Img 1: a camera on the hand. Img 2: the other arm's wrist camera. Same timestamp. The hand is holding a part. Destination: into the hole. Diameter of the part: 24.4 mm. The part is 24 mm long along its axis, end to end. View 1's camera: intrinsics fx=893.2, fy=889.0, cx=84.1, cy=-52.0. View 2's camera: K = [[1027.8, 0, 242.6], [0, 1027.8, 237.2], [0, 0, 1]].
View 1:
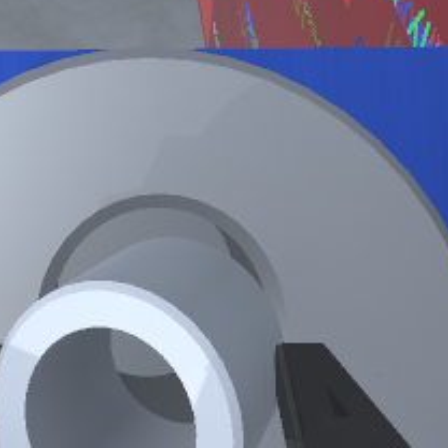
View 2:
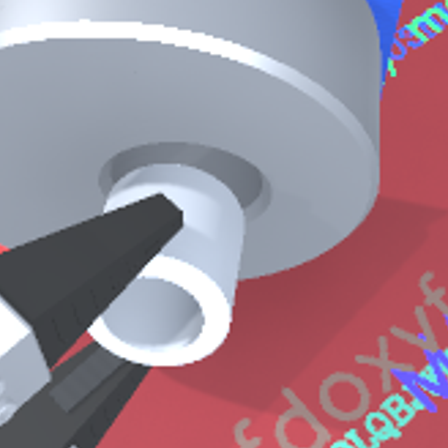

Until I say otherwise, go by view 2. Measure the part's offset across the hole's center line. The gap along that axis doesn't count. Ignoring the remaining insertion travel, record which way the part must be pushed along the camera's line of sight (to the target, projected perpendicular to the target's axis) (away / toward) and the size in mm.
Toward, 2 mm

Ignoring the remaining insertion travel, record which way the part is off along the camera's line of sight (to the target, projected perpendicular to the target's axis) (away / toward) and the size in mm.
Away, 2 mm

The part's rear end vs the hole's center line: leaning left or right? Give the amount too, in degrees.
5° left

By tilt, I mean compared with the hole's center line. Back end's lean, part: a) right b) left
b

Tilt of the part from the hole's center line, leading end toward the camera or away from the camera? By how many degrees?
21° away

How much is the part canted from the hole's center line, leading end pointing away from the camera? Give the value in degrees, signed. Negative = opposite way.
21
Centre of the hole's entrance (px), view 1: (161, 323)
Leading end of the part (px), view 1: (178, 346)
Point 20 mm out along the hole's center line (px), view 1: (178, 370)
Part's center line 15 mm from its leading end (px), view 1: (137, 390)
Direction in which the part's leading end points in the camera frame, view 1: [0.37, 0.12, 0.92]
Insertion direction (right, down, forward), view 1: [0.00, 0.18, 0.98]
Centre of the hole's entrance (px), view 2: (185, 190)
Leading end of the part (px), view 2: (174, 220)
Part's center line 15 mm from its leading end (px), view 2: (161, 278)
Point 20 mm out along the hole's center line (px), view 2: (174, 294)
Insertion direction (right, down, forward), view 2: [0.07, -0.88, 0.47]
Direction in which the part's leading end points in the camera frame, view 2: [0.10, -0.64, 0.76]
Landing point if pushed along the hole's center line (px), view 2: (177, 194)
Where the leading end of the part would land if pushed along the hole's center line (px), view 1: (173, 335)
